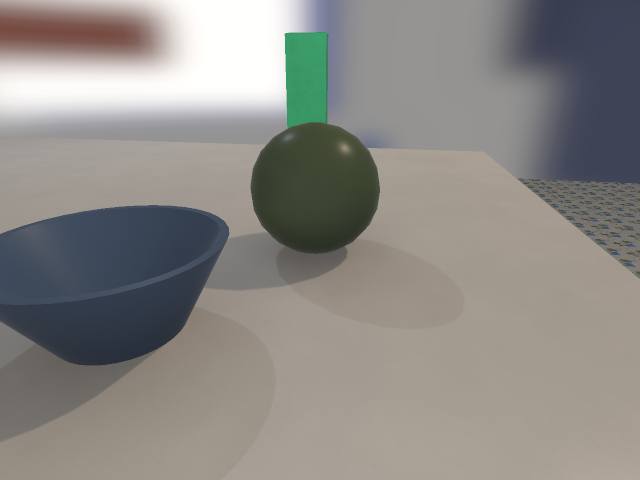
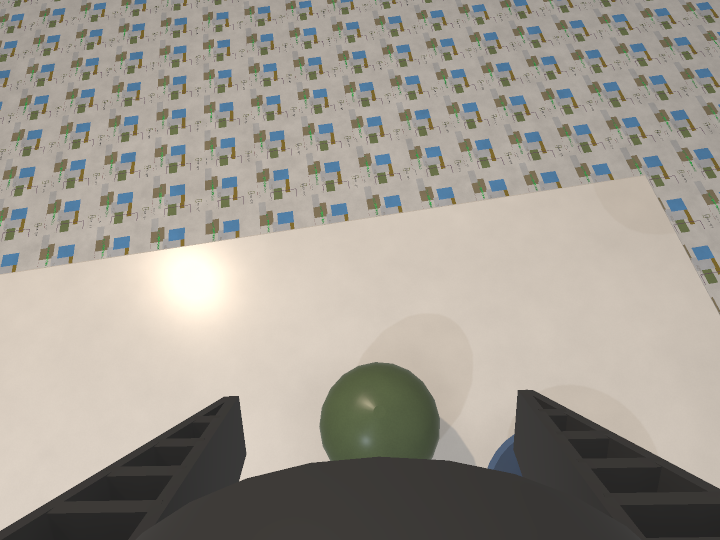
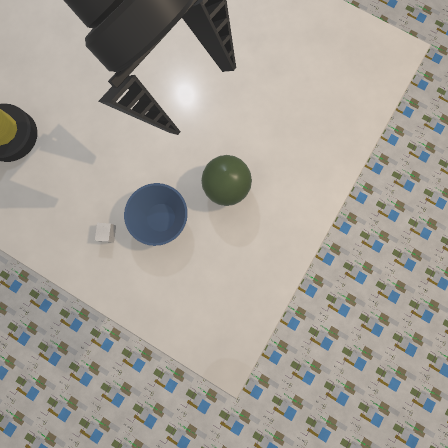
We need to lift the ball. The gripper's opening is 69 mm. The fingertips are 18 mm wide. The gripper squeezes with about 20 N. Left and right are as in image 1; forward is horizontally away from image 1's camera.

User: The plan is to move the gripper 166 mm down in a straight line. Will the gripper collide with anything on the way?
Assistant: No
